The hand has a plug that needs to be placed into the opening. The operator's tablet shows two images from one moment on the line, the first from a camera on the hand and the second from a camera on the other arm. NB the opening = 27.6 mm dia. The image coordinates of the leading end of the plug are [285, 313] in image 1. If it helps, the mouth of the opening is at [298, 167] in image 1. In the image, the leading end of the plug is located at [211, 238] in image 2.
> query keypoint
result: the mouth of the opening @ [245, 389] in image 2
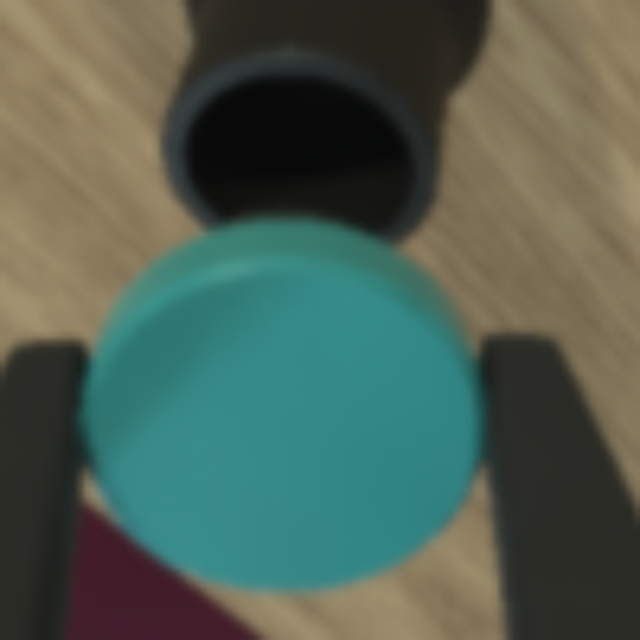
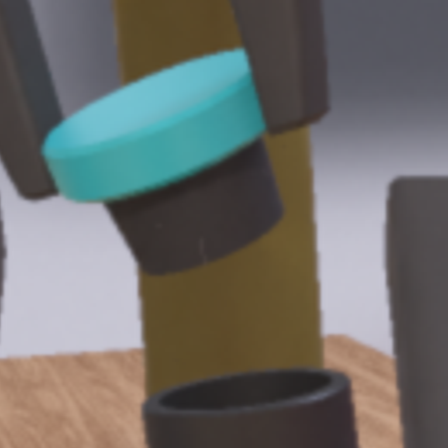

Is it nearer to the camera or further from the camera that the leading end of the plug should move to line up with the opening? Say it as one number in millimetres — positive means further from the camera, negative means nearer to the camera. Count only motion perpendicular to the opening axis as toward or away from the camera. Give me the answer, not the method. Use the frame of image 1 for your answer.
1
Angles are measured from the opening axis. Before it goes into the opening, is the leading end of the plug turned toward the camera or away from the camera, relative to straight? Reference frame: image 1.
away
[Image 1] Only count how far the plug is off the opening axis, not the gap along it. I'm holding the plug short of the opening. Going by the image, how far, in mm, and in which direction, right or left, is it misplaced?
2 mm, right
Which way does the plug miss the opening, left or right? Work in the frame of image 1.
right
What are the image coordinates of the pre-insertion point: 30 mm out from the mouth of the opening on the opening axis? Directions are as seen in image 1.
[255, 353]
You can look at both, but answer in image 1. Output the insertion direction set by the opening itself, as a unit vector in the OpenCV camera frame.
[0.13, -0.74, 0.66]
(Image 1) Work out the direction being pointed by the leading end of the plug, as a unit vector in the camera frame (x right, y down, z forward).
[-0.01, -0.53, 0.85]
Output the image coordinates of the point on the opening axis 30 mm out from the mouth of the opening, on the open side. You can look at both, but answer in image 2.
[220, 200]
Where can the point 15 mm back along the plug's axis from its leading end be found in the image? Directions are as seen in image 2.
[175, 151]
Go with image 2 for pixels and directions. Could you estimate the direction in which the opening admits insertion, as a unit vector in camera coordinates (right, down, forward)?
[0.13, 0.99, 0.11]
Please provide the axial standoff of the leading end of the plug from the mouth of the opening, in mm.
24
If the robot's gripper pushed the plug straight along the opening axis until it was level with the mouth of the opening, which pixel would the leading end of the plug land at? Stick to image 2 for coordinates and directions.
[232, 390]
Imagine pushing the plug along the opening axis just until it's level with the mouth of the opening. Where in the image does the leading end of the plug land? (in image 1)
[316, 167]
